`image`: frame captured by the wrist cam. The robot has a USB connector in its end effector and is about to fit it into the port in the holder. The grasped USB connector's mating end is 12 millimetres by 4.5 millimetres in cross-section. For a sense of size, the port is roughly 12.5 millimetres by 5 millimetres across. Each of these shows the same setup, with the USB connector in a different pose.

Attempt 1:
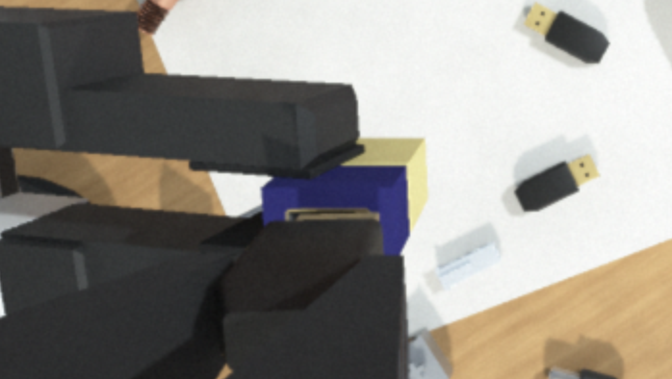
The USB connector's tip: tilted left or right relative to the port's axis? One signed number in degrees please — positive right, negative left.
-4.5

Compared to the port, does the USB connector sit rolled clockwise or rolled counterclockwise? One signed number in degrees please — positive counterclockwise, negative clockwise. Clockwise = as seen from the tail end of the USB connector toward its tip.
0.0

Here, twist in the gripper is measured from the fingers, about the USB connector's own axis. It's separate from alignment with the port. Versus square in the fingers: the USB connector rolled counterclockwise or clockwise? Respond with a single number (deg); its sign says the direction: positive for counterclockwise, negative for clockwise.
0.1

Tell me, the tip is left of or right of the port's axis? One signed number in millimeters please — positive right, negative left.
2.0

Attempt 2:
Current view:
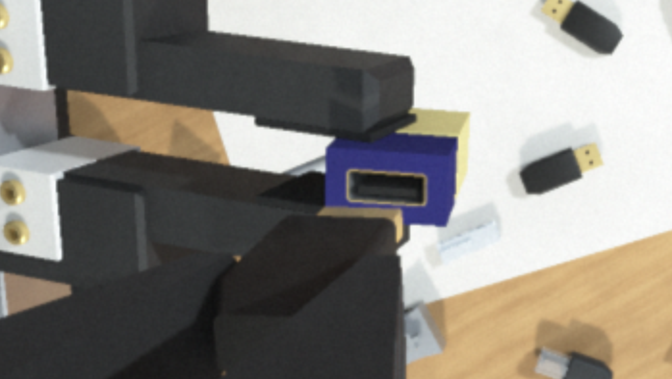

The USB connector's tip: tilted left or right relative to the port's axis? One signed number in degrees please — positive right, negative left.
2.3

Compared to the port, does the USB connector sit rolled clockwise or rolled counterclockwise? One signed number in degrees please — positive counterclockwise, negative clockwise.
3.0

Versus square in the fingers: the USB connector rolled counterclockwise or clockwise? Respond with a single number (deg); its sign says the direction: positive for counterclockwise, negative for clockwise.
-1.3

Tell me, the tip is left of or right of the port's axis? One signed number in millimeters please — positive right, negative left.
-1.5
